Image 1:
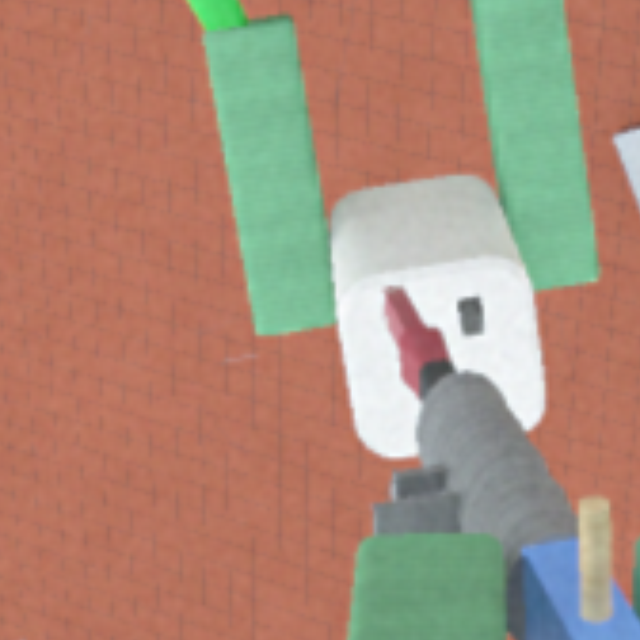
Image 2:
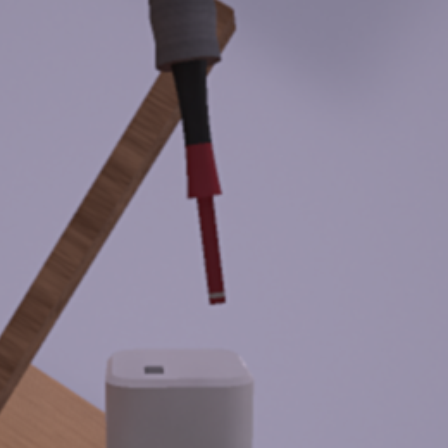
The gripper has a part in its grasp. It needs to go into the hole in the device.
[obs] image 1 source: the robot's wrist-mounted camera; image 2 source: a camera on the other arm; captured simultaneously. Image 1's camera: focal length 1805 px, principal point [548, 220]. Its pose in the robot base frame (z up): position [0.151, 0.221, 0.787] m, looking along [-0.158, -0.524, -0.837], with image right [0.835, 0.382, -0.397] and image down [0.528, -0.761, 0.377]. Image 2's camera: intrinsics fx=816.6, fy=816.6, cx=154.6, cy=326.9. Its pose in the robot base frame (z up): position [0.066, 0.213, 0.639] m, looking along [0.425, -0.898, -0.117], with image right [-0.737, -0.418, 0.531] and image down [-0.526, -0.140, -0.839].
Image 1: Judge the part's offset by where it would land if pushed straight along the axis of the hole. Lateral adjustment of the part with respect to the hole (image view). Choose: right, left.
Right
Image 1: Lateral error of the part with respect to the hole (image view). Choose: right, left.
Left
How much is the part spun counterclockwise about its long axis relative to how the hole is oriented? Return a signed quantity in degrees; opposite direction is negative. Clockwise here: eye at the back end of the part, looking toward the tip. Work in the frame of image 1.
-4.9
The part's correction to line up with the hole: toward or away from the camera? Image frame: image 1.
Away
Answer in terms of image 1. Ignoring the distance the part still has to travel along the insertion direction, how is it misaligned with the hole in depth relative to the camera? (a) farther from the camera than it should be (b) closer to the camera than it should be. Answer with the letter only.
b
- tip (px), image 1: [393, 303]
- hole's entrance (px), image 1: [471, 316]
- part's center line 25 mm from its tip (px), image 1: [444, 396]
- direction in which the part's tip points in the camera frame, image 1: [-0.28, -0.32, 0.91]
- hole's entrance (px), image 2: [153, 370]
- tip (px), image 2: [217, 302]
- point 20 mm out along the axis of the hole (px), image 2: [153, 240]
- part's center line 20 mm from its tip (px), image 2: [200, 160]
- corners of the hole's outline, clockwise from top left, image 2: [144, 366], [162, 366], [164, 373], [144, 373]
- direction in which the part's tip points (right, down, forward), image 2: [0.13, 0.98, 0.17]
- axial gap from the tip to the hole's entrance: 11.7 mm
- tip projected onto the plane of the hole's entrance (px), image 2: [216, 382]
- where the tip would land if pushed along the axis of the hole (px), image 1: [386, 266]
